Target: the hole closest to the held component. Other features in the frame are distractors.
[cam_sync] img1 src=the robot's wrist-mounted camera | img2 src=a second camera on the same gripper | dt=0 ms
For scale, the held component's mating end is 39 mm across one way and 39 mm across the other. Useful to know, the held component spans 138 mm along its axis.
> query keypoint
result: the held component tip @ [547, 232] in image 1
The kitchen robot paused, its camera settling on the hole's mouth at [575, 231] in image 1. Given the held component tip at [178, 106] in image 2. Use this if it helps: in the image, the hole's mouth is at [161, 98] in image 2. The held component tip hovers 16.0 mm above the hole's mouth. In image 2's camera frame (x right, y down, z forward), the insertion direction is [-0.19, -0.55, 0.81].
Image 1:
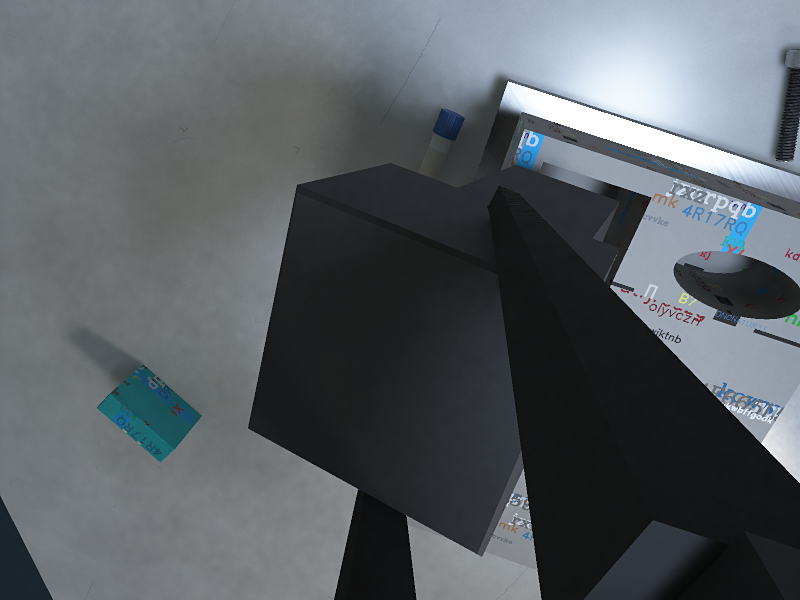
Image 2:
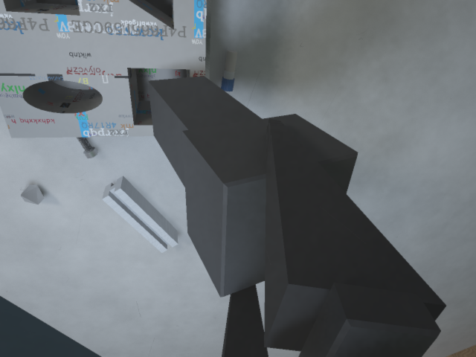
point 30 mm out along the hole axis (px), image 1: [583, 255]
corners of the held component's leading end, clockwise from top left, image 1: [515, 164], [619, 201], [578, 299], [482, 261]
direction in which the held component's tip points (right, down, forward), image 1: [0.41, -0.28, 0.87]
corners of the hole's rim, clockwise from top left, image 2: [127, 67], [190, 69], [190, 125], [133, 125]
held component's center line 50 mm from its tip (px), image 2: [204, 134]
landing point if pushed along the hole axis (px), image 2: [178, 98]
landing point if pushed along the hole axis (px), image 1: [545, 221]
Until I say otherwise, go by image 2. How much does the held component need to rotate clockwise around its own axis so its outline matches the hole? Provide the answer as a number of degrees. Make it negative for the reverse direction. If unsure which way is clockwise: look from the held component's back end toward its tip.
1
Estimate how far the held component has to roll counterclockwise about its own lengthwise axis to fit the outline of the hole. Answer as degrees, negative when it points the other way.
-1
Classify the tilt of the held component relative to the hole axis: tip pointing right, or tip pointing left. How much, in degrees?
left, 16 degrees
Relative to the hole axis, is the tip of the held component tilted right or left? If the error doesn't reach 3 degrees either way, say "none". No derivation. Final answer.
left
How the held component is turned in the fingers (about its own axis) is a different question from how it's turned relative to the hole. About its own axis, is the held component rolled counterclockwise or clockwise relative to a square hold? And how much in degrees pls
counterclockwise, 9 degrees
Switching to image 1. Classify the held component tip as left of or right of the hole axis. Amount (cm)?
left, 1.01 cm
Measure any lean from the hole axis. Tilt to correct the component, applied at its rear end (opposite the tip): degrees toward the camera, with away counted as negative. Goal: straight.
-9°
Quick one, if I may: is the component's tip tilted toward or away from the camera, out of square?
Away
